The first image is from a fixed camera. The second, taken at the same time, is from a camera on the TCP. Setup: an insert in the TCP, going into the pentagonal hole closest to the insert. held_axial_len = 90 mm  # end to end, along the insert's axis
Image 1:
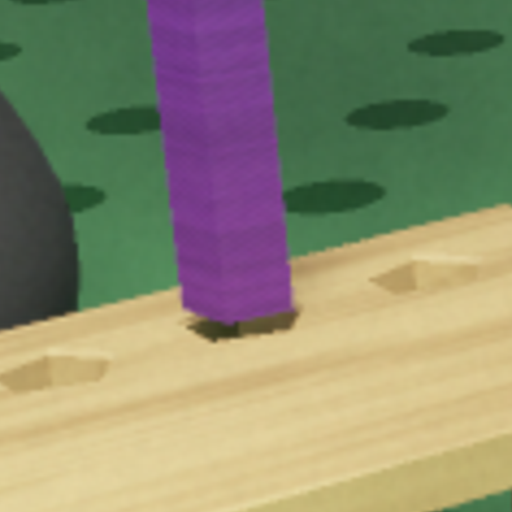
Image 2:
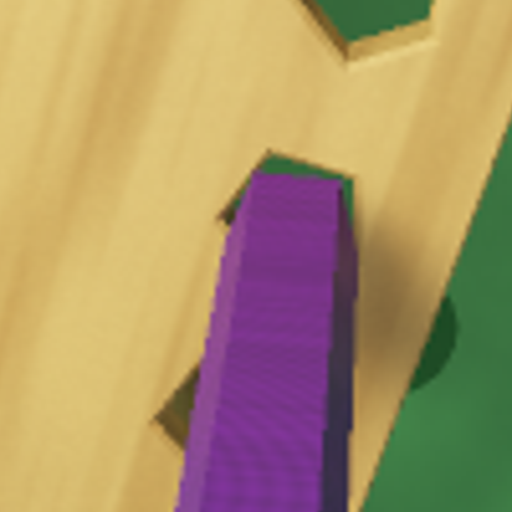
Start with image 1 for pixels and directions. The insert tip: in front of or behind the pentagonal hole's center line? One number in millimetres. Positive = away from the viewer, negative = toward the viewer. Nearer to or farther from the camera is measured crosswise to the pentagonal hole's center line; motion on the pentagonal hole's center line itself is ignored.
-0.1

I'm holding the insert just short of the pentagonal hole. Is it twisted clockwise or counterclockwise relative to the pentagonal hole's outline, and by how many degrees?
Counterclockwise, 13 degrees.

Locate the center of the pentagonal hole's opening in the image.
(243, 319)

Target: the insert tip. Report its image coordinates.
(242, 302)

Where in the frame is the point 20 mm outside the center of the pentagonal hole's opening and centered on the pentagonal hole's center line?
(221, 141)

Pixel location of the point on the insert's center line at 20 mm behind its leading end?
(223, 124)

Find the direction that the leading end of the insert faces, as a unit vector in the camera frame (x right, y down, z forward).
[0.05, 0.91, 0.42]

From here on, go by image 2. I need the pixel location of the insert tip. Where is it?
(292, 229)

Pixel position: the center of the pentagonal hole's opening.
(295, 221)

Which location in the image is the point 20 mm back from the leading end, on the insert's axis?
(282, 327)

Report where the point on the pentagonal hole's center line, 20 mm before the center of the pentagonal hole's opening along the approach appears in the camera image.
(289, 316)

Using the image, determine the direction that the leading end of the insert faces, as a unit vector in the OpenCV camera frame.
[0.02, -0.46, 0.89]

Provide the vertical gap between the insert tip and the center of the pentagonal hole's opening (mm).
1.9

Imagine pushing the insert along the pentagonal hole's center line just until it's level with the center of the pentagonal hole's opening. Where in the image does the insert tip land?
(293, 221)

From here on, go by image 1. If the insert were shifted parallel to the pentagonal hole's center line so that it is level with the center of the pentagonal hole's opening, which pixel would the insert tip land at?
(244, 319)
